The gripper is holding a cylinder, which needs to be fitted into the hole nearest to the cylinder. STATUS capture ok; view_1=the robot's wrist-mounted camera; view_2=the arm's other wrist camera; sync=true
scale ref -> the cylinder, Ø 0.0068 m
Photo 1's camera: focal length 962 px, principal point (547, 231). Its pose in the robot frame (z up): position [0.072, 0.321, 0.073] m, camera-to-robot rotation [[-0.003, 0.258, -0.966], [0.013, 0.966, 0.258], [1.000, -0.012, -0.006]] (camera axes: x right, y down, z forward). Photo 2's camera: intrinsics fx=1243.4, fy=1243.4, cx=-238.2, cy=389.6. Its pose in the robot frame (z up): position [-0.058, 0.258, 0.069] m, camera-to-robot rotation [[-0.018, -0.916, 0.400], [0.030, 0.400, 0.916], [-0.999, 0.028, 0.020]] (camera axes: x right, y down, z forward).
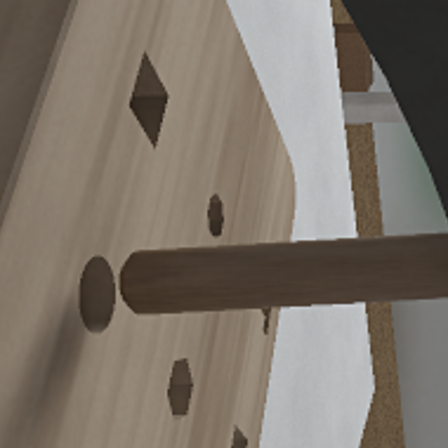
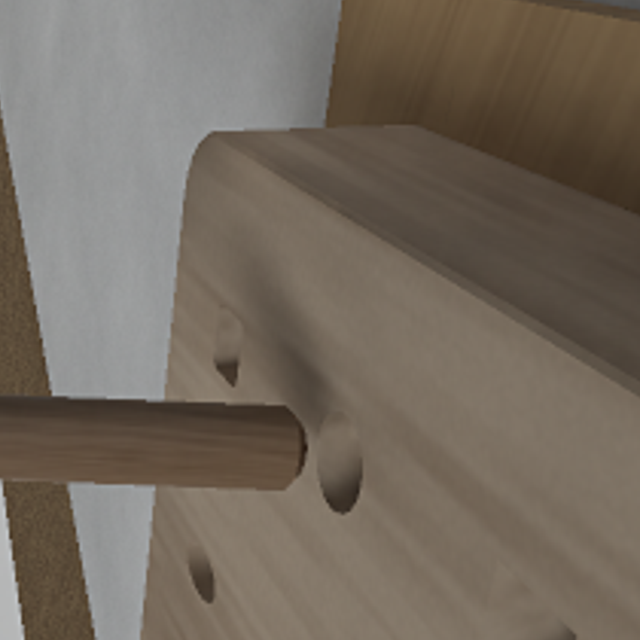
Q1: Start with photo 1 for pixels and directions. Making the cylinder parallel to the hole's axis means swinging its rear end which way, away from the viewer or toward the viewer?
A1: Away
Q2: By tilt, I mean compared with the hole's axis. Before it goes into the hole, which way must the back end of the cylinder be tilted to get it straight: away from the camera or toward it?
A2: The back end must be tilted 4° away from the camera.
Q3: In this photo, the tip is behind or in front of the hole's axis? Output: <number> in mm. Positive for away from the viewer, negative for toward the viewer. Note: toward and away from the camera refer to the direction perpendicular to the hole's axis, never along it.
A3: -1.2
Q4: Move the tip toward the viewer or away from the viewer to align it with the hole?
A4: Away
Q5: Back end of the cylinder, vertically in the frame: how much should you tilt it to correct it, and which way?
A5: 2°, down
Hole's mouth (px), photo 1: (97, 294)
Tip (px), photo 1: (130, 283)
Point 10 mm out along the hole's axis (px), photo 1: (192, 293)
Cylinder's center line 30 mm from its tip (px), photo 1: (413, 267)
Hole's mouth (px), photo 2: (338, 462)
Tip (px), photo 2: (293, 448)
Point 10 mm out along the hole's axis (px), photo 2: (212, 465)
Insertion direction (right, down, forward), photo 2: [1.00, -0.03, -0.02]
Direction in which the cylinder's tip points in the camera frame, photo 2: [1.00, 0.04, 0.02]
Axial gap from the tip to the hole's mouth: 4.0 mm
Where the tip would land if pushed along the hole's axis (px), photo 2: (343, 447)
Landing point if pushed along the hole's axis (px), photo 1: (92, 283)
